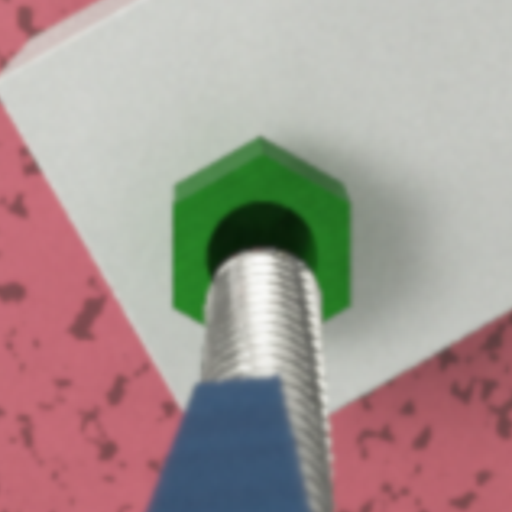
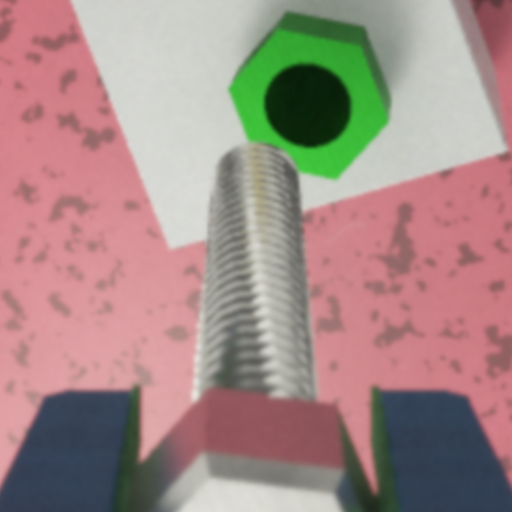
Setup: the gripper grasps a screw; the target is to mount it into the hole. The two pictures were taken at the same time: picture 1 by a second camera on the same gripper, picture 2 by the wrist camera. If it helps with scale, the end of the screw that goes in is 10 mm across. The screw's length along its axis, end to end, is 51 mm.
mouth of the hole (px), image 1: [261, 256]
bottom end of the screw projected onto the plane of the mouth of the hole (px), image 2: [283, 105]
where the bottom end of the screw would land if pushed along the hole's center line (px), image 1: [256, 227]
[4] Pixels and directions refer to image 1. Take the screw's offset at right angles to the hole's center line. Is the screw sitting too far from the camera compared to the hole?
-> No
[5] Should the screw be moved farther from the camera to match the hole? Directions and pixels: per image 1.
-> Yes
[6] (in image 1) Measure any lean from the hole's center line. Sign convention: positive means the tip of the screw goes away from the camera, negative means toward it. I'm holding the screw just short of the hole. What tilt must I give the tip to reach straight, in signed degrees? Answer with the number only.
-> 9.3
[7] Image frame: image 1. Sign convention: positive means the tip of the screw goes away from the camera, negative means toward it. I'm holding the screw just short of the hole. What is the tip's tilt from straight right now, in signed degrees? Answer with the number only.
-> -9.3
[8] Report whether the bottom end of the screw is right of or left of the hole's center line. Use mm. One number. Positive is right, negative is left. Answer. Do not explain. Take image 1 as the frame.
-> 0
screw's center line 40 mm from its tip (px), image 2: [255, 453]
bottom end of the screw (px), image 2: [255, 180]
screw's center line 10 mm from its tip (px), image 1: [263, 363]
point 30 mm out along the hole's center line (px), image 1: [274, 367]
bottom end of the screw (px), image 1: [264, 300]
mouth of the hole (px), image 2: [307, 105]
